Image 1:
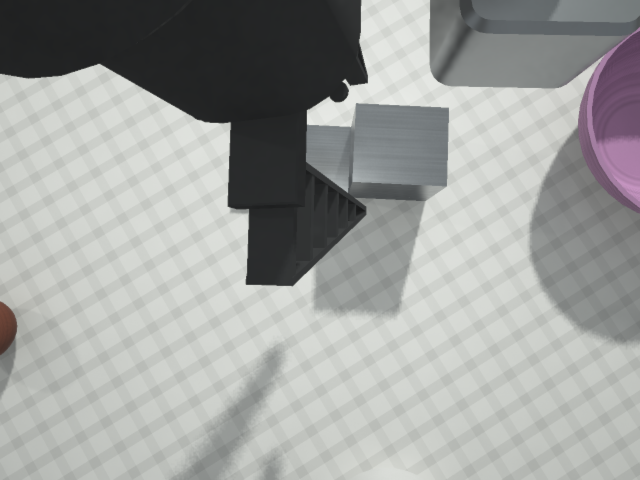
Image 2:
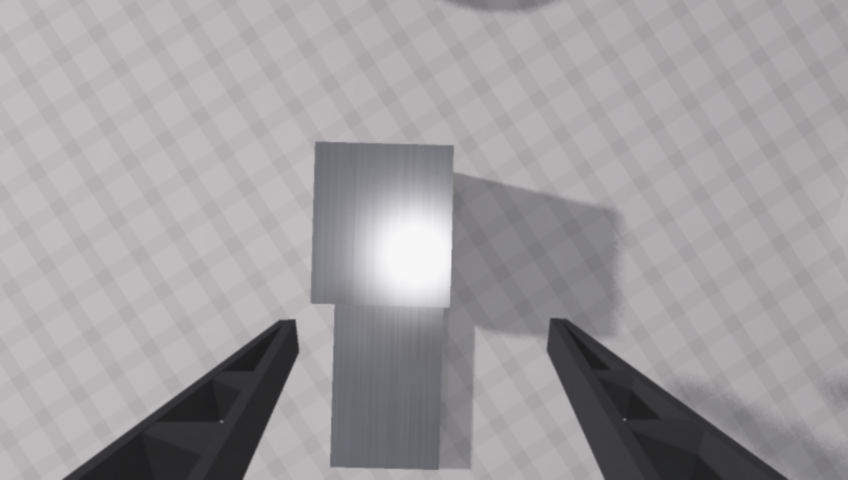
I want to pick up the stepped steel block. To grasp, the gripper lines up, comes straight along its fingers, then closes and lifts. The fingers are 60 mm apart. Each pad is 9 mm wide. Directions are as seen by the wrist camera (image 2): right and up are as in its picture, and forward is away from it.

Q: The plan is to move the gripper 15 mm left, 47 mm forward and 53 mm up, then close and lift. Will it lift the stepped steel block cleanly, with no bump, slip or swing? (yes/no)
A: no

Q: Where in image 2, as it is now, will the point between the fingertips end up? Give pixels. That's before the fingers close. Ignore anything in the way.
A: (380, 153)

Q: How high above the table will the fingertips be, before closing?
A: 42 mm
